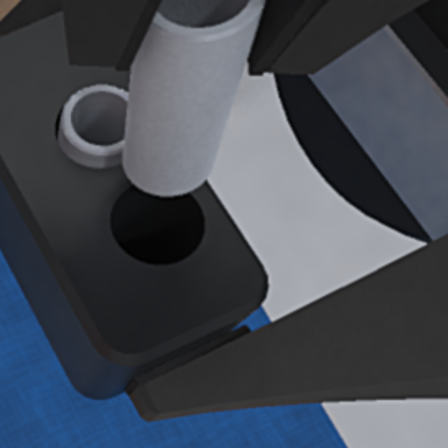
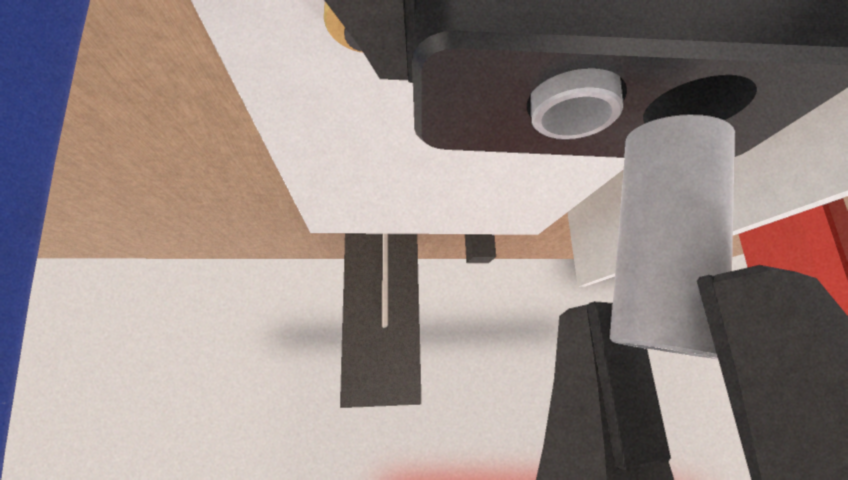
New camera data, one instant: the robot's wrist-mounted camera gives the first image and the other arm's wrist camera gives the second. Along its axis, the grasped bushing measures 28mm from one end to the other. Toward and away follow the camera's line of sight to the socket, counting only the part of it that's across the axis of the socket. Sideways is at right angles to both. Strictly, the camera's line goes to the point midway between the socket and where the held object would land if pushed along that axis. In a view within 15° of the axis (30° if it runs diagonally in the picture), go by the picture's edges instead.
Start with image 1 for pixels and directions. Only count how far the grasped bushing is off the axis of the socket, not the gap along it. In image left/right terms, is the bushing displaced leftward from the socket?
Yes

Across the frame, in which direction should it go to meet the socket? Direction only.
right

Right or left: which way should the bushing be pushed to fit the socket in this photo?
It should be pushed to the right.

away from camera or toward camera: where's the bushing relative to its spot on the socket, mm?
away from camera, 5.5 mm

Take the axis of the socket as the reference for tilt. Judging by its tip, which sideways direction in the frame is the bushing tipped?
Right

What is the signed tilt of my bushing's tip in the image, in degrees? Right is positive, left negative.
9°

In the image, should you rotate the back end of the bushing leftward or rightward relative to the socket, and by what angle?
Rightward, 9°
